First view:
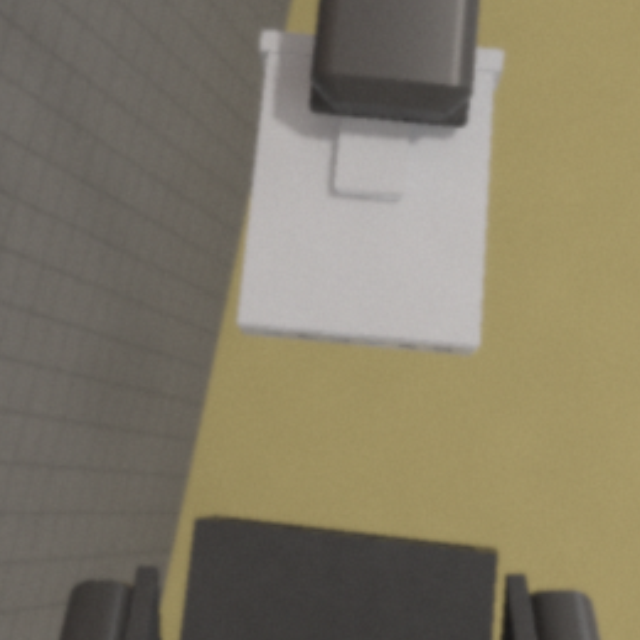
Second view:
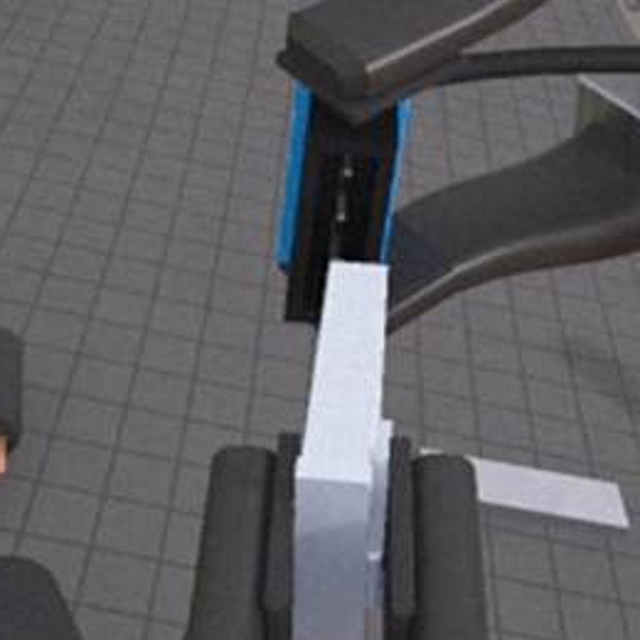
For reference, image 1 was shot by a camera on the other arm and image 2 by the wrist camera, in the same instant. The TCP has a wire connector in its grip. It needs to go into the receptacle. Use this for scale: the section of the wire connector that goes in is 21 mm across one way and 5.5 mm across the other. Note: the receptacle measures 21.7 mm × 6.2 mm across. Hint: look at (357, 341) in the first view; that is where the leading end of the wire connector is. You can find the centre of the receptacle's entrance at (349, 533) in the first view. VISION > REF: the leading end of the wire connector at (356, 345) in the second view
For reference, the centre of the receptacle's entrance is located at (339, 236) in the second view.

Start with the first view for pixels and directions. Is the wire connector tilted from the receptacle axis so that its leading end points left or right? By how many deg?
1° right
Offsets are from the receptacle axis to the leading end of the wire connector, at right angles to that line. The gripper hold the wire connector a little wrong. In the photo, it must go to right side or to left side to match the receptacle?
Right side
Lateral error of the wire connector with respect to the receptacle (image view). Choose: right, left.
Left
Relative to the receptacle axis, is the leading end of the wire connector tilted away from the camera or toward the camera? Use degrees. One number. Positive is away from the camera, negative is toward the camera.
-3
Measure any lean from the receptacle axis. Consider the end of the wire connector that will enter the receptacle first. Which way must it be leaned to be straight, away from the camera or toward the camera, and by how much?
Away from the camera, 3°
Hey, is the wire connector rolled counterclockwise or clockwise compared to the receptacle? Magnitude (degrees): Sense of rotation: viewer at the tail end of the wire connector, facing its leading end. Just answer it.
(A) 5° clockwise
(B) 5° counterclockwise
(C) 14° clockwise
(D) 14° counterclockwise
B
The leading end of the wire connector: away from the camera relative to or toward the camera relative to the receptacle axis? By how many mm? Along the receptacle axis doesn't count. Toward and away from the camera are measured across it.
2.2 mm toward
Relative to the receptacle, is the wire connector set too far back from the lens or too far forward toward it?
Too far forward toward the lens, 2.2 mm.
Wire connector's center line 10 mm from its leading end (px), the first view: (366, 230)
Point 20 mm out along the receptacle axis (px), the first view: (371, 300)
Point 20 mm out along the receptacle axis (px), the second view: (332, 365)
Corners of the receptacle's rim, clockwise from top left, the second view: (321, 152), (379, 158), (355, 316), (301, 310)
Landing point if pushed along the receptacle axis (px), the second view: (358, 243)
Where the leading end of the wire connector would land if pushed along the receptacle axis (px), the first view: (339, 533)
